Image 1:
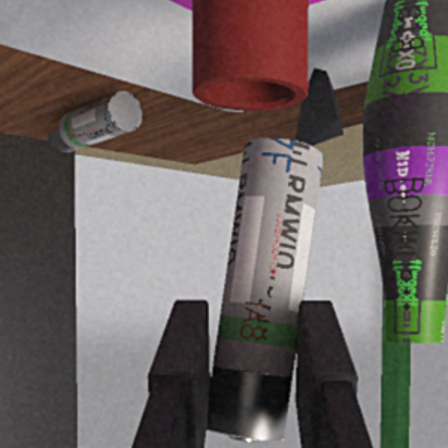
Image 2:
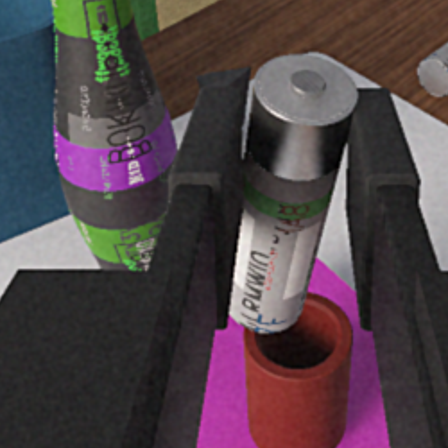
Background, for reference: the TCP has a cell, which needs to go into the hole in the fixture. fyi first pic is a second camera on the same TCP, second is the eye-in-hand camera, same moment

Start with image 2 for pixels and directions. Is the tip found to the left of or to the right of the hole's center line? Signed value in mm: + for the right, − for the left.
-7.8
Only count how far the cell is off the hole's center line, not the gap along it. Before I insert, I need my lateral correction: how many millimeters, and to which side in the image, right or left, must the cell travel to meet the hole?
7.8 mm, right
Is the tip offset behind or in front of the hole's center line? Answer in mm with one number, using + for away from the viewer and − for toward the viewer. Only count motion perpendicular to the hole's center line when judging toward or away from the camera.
0.4
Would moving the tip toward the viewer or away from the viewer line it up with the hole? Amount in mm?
0.4 mm toward
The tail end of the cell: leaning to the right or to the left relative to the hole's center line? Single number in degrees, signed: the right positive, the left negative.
8
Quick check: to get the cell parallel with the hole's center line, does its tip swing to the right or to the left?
right
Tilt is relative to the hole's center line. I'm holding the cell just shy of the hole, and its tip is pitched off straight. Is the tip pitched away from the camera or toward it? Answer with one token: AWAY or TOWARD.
AWAY
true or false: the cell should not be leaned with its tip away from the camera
true
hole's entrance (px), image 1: [250, 95]
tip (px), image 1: [284, 151]
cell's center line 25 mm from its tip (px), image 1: [268, 258]
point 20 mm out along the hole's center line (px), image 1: [249, 184]
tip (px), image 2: [264, 298]
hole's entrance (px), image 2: [298, 332]
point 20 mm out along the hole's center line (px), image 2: [298, 276]
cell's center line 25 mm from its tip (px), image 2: [277, 230]
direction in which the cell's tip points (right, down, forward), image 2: [-0.15, 0.71, 0.69]
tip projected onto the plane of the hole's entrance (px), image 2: [265, 332]
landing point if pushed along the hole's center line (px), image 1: [284, 96]
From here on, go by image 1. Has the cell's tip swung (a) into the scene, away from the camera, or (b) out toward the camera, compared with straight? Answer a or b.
a
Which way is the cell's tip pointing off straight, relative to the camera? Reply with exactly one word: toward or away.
away
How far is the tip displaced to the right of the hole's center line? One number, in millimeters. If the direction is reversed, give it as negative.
7.8
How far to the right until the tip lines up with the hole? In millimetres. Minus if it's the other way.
-7.8
